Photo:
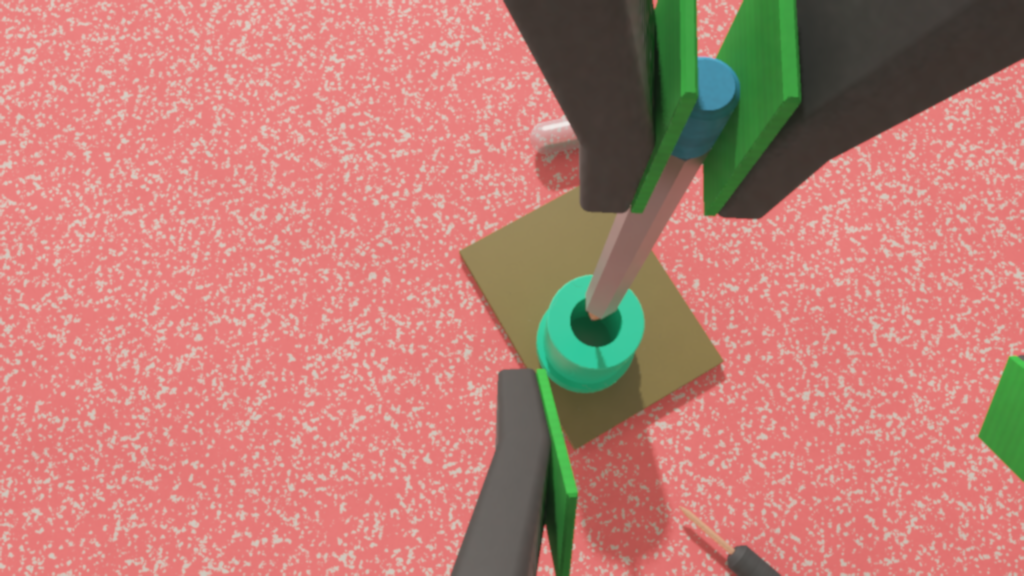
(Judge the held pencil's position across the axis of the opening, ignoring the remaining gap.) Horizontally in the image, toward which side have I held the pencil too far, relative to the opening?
The left.

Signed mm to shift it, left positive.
-2 mm
